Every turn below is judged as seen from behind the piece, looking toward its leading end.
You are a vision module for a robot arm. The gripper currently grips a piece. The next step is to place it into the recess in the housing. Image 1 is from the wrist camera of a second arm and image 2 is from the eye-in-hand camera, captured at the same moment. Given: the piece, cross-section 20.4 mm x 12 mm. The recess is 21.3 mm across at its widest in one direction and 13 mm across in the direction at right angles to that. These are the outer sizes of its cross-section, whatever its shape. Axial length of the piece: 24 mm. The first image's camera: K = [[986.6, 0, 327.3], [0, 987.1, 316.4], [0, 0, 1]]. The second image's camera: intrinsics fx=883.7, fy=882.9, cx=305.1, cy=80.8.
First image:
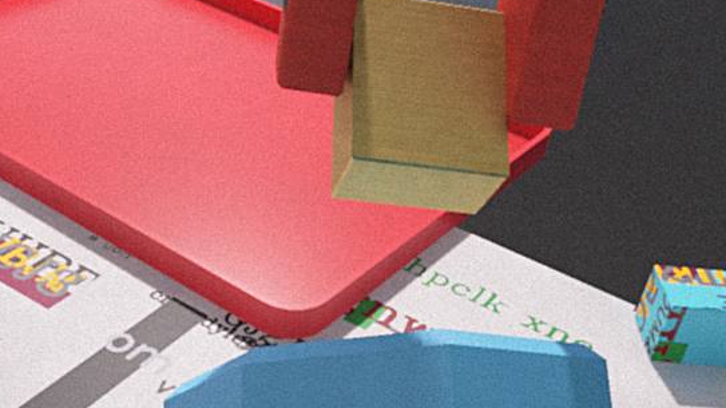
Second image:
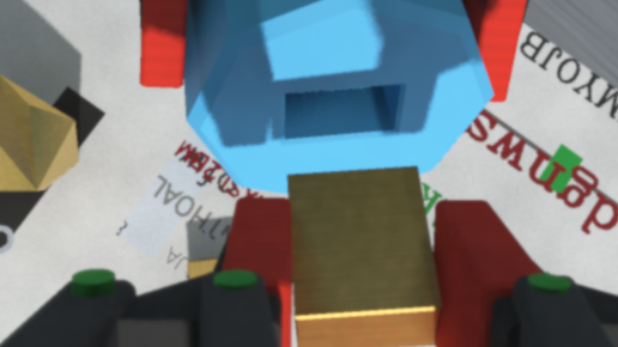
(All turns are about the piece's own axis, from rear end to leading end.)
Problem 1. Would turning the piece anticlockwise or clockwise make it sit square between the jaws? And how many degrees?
clockwise, 4°

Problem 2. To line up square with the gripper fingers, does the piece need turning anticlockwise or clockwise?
clockwise
